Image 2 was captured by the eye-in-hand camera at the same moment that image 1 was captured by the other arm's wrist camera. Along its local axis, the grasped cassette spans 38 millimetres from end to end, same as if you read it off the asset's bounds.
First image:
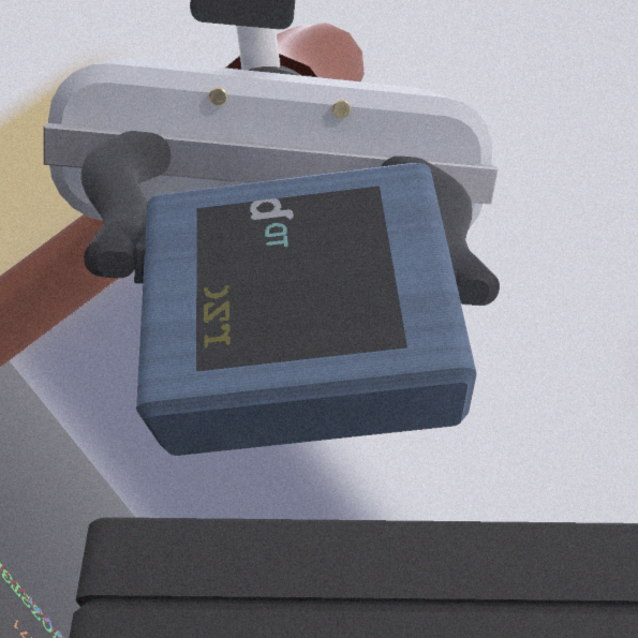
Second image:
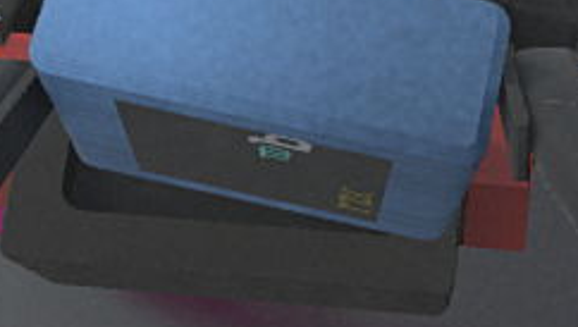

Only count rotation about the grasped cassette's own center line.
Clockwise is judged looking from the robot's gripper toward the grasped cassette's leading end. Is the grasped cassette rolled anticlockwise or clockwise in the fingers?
clockwise

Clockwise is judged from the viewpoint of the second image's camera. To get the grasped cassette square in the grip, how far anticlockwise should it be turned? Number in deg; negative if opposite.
13

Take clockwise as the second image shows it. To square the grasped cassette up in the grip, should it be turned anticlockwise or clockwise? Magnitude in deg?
13 degrees anticlockwise
